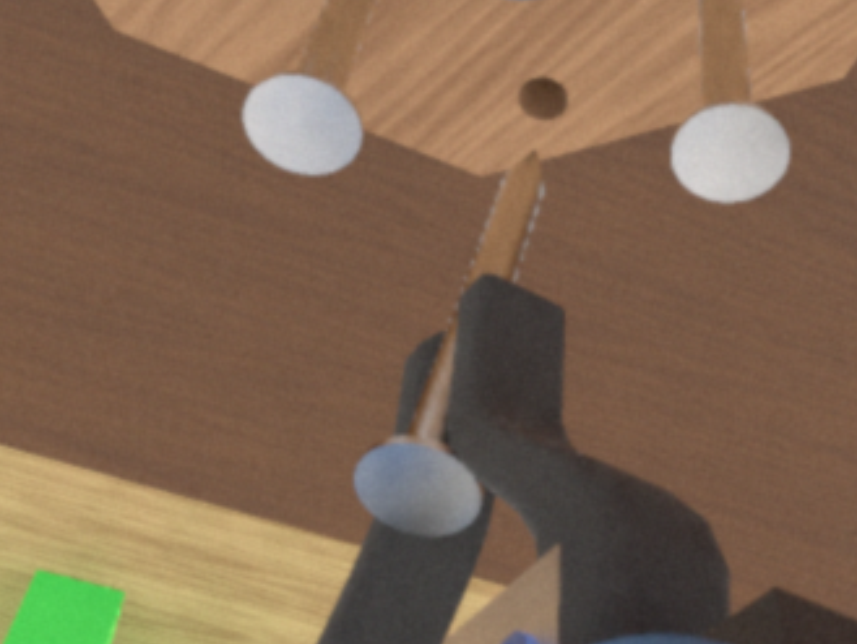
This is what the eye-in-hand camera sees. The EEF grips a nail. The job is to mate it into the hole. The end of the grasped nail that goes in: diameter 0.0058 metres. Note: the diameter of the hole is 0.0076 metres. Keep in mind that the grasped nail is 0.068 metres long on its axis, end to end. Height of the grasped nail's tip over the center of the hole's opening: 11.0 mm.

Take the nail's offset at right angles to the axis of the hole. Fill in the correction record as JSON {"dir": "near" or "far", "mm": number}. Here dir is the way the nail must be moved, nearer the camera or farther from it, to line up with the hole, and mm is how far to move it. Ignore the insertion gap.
{"dir": "near", "mm": 1.9}
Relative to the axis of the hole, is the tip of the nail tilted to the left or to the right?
Right
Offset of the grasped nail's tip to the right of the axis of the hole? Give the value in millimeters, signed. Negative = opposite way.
-0.1
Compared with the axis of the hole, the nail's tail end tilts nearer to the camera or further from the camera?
Nearer
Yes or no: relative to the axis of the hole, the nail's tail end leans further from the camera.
No
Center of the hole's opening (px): [543, 99]
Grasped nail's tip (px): [534, 152]
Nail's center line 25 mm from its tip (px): [500, 250]
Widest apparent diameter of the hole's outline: 51 px
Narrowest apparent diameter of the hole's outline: 43 px
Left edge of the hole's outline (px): [517, 95]
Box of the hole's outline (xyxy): [517, 77, 568, 120]
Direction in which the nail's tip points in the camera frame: [0.13, -0.60, 0.79]
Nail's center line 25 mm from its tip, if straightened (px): [519, 266]
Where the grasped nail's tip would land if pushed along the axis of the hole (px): [540, 109]
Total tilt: 8 degrees
